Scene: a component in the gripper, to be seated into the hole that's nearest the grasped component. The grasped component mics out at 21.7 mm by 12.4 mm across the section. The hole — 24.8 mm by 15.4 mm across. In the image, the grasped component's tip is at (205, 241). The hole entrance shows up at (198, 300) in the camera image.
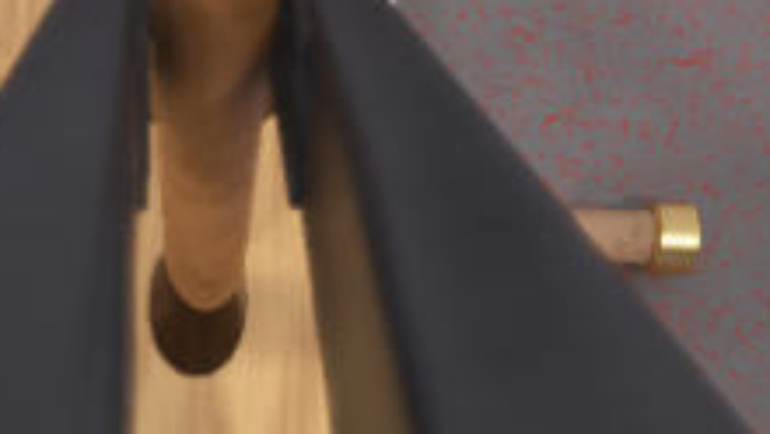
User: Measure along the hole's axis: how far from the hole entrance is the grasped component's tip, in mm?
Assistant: 12.1 mm
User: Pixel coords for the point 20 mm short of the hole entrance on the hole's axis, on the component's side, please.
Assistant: (203, 261)
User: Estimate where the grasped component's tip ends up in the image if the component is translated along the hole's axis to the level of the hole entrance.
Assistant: (202, 265)
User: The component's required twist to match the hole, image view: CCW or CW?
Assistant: CW
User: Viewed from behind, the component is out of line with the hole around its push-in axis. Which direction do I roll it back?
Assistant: Clockwise
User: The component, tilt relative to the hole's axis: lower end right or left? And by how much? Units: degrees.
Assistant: 1.5° right
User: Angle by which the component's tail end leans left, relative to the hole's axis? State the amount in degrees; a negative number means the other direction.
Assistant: 1.5
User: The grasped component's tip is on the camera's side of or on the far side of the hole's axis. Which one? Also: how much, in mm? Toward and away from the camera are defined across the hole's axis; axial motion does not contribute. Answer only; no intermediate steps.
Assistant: 5.8 mm to the far side
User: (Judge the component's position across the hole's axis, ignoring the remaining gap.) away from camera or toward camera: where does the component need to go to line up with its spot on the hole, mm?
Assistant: toward camera, 5.8 mm
